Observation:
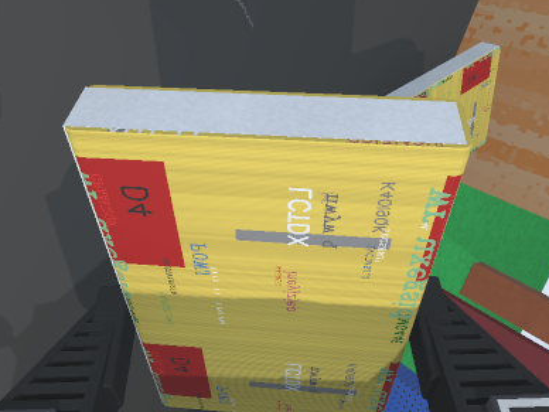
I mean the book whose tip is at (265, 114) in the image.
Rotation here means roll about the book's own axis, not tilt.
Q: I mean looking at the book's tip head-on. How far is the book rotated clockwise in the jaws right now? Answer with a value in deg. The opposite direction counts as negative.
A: +7
